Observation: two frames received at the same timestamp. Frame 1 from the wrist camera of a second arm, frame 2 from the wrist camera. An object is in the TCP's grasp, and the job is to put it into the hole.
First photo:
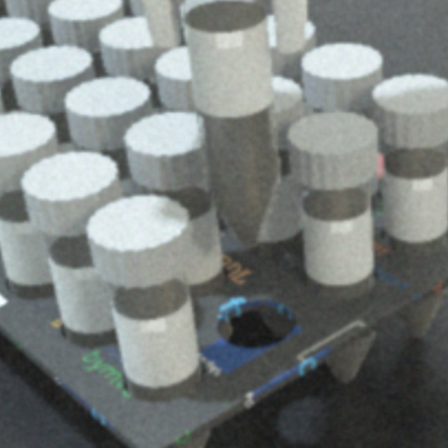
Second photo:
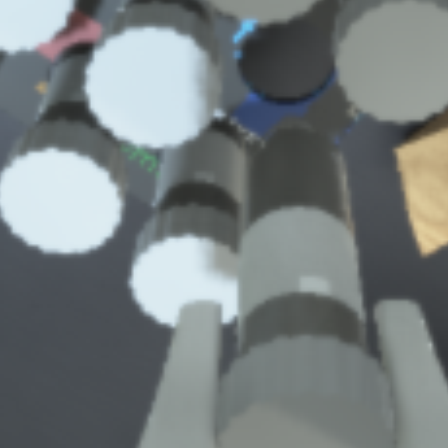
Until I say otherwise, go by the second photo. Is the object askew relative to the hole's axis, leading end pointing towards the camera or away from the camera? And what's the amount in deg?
0°

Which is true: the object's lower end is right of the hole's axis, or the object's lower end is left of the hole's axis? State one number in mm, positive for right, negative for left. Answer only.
0
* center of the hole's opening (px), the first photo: [256, 323]
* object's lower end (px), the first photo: [248, 243]
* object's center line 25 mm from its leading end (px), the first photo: [239, 147]
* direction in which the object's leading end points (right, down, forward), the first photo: [0.02, 0.81, 0.58]
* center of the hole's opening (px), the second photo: [286, 62]
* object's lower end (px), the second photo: [290, 124]
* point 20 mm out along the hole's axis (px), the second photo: [288, 114]
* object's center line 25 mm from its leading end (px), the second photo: [295, 207]
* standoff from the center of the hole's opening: 23 mm
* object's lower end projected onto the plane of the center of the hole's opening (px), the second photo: [288, 63]
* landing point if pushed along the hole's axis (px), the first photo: [257, 324]
